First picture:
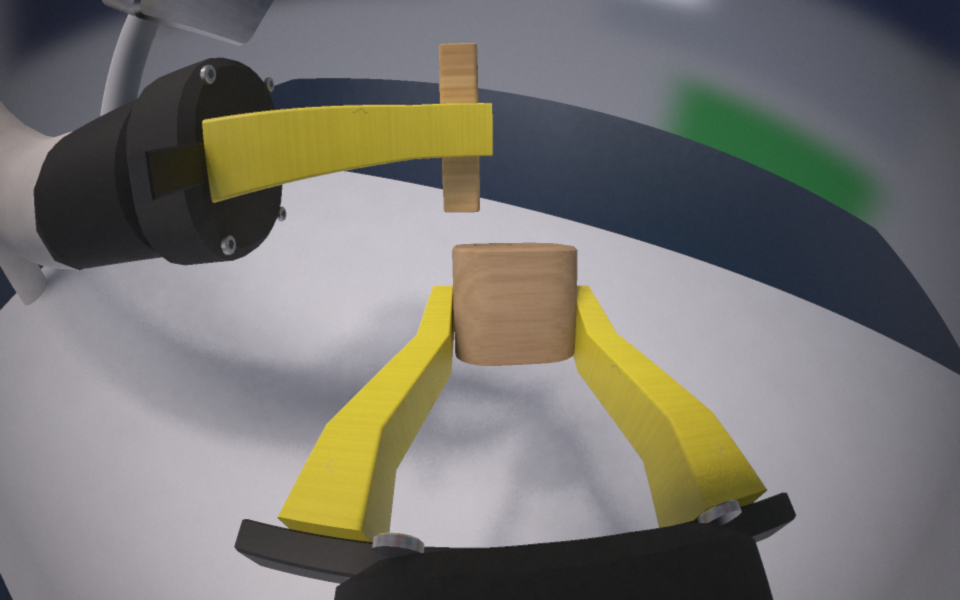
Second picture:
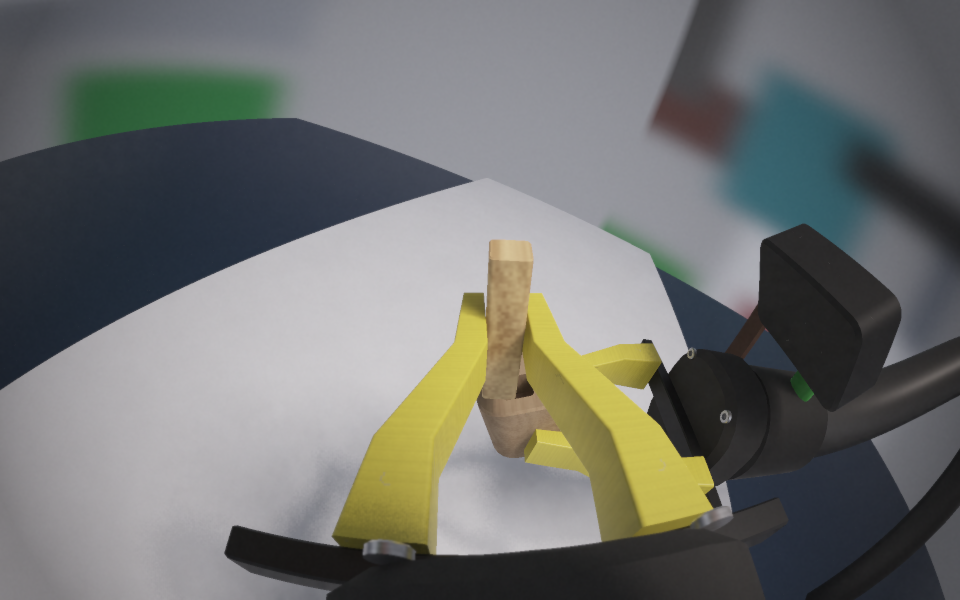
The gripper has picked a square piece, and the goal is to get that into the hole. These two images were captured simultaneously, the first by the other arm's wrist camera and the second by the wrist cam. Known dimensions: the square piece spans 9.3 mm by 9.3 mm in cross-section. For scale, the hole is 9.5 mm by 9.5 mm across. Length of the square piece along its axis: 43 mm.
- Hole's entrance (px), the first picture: (492, 244)
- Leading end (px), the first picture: (462, 209)
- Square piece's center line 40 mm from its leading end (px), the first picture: (458, 58)
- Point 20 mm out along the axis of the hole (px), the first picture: (491, 167)
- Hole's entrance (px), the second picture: (517, 386)
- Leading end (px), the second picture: (498, 387)
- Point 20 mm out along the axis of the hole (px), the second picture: (505, 340)
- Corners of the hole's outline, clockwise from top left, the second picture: (501, 378), (530, 372), (534, 395), (503, 401)
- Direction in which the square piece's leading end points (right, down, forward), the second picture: [-0.02, 0.82, 0.57]
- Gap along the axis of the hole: 9.6 mm
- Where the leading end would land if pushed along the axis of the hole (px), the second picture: (505, 407)
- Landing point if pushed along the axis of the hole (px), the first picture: (463, 244)

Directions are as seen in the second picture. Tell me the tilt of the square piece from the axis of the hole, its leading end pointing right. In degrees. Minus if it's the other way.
-15

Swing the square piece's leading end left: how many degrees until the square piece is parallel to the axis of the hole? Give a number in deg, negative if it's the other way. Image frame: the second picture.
-15

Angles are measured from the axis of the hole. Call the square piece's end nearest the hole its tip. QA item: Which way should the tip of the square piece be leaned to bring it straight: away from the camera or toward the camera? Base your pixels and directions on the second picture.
The tip should be leaned 2° toward the camera.

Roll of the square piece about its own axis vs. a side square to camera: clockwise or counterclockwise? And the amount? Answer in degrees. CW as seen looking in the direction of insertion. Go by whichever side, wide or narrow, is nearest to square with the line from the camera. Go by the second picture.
Counterclockwise, 4 degrees

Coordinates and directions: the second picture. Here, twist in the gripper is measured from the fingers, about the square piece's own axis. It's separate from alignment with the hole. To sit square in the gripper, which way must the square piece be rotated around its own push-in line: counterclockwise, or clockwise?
It must be rotated counterclockwise, by 4 degrees.

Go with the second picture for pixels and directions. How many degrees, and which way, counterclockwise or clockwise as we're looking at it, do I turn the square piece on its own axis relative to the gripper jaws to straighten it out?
4 degrees counterclockwise

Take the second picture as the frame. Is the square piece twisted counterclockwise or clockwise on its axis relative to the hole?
Clockwise

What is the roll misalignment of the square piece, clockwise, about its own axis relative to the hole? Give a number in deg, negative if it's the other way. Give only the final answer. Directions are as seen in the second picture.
+4

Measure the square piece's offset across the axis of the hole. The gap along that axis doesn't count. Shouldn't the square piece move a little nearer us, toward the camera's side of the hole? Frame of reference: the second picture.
No

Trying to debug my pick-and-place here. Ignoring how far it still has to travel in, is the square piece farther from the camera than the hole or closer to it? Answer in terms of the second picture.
Closer

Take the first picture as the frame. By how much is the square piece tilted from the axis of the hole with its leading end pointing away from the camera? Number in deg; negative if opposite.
+15

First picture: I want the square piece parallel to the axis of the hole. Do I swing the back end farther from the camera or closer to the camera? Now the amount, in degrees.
Farther, 15 degrees
